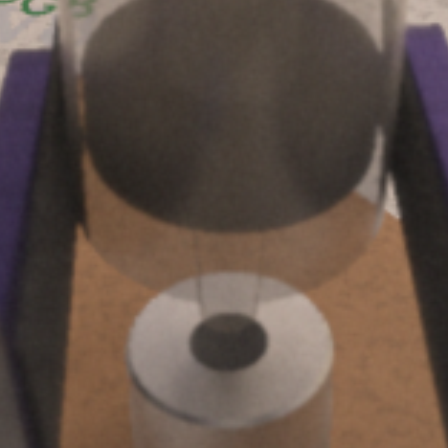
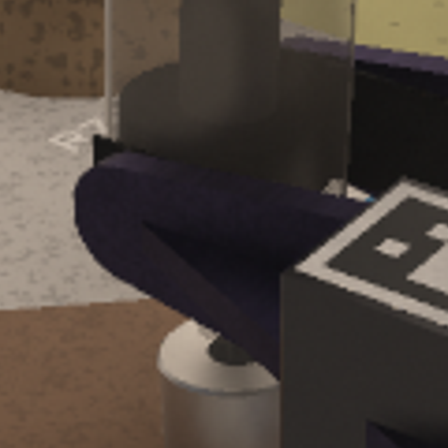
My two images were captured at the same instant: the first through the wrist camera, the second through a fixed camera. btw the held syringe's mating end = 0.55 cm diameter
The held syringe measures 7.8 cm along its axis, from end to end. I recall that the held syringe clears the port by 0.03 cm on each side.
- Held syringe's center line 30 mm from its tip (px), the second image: (229, 43)
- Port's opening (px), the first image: (228, 341)

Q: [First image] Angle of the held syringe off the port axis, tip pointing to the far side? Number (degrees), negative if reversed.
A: 4
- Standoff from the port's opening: 0.1 cm
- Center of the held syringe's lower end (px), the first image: (228, 310)
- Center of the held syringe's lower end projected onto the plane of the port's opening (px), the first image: (228, 323)
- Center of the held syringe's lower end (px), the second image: (222, 330)

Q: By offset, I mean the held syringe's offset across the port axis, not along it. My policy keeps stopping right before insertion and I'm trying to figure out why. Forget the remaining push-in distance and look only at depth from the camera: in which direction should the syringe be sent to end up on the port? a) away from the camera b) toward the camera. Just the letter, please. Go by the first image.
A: b
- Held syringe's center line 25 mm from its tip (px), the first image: (232, 51)
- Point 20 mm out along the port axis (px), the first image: (221, 130)
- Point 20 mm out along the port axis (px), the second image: (227, 162)
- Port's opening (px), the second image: (239, 348)
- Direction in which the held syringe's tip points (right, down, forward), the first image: [-0.01, 0.82, 0.57]
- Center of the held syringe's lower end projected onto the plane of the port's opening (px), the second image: (223, 343)
